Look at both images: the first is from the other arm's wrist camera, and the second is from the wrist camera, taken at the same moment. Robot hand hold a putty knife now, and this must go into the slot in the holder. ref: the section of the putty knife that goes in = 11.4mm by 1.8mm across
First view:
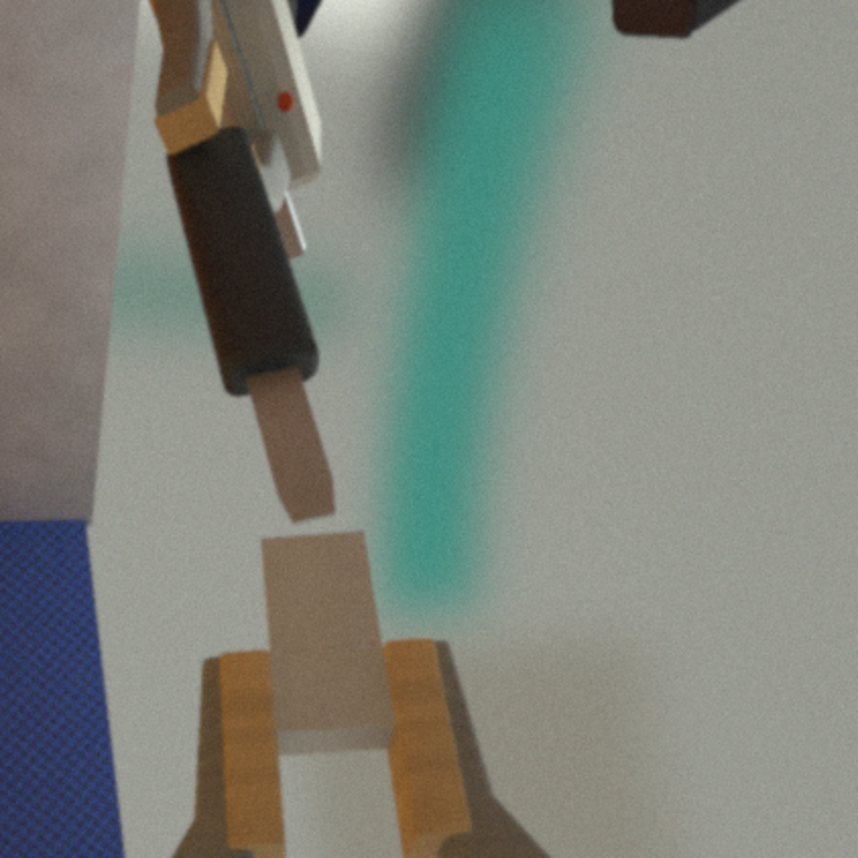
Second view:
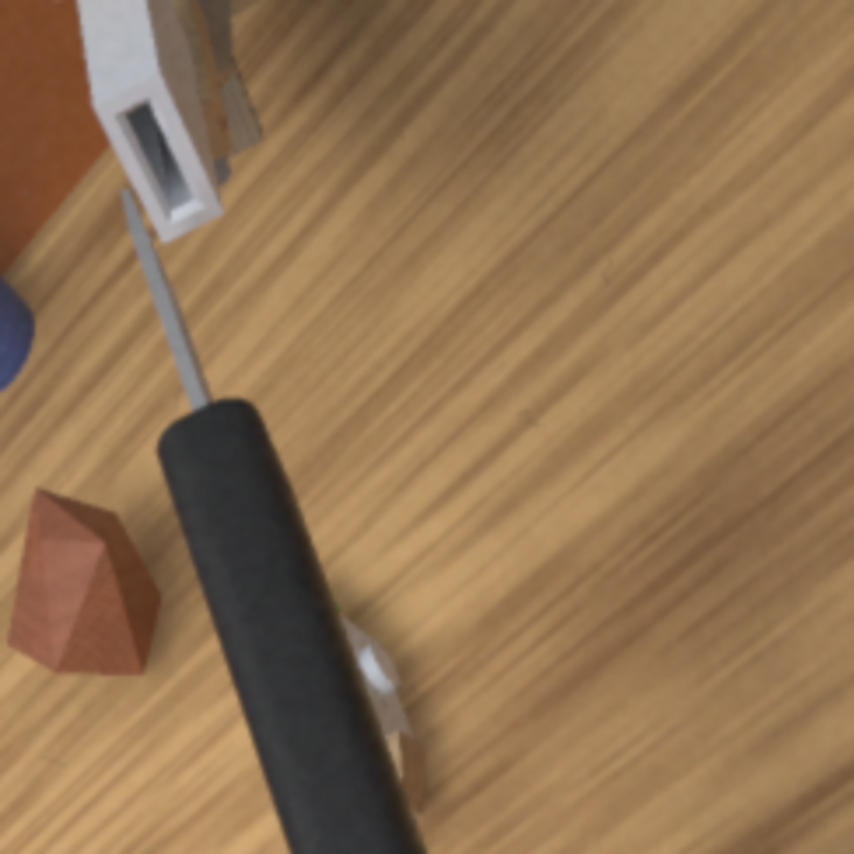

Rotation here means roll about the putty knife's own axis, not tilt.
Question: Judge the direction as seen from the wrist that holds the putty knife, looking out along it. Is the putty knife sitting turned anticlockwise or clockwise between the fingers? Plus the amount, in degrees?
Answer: 15° anticlockwise

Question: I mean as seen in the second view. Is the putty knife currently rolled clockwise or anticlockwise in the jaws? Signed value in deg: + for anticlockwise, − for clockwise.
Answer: +15

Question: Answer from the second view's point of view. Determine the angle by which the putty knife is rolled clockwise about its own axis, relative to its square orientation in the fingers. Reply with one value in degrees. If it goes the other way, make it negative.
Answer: -15
